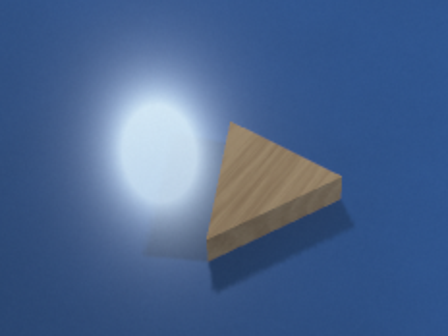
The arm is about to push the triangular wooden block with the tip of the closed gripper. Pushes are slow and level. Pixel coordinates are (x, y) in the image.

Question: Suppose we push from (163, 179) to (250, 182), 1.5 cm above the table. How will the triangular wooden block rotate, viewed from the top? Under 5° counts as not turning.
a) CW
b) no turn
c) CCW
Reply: b

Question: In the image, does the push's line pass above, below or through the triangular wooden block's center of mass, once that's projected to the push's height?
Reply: Through it

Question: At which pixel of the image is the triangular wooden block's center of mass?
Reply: (260, 189)

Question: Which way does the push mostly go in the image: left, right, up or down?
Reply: right
